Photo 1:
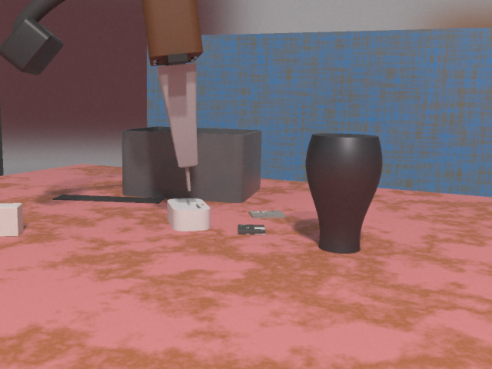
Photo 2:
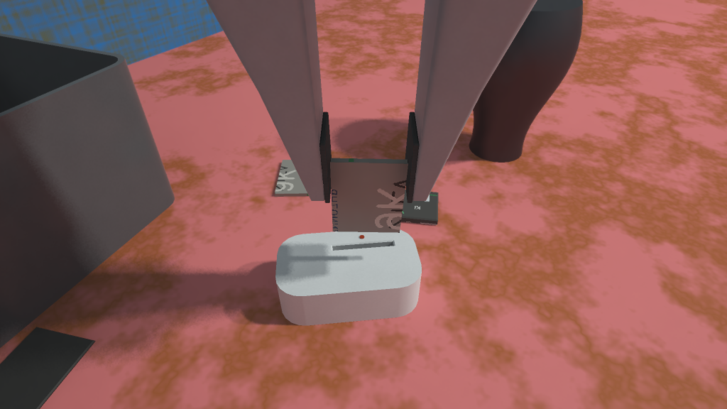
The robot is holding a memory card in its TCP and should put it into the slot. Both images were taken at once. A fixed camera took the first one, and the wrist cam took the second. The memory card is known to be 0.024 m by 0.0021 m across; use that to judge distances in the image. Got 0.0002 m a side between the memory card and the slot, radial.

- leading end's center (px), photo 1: [188, 188]
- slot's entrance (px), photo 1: [197, 205]
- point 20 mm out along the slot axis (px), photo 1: [197, 182]
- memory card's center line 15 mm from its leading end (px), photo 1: [187, 171]
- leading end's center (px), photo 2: [366, 230]
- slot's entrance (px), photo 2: [363, 245]
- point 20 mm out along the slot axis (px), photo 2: [363, 206]
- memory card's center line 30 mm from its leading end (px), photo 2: [369, 165]
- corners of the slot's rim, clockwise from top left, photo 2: [332, 245], [392, 240], [394, 245], [332, 249]
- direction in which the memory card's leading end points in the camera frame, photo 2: [-0.03, 0.71, 0.70]
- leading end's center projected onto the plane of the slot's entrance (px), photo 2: [366, 259]
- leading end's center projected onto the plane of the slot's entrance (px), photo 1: [188, 205]
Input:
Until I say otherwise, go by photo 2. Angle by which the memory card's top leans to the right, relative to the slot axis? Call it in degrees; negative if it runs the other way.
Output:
1
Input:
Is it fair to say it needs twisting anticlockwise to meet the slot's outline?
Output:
Yes
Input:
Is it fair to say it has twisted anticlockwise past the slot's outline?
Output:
No
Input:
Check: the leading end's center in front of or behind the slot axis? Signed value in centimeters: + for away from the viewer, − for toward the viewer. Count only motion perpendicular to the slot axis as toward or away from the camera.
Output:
-0.8
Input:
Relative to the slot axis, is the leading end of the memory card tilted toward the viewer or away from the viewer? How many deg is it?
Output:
away, 5°
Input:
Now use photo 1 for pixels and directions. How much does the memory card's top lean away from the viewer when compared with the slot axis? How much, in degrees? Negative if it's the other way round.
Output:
-2
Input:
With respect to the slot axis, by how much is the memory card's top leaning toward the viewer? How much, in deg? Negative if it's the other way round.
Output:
2
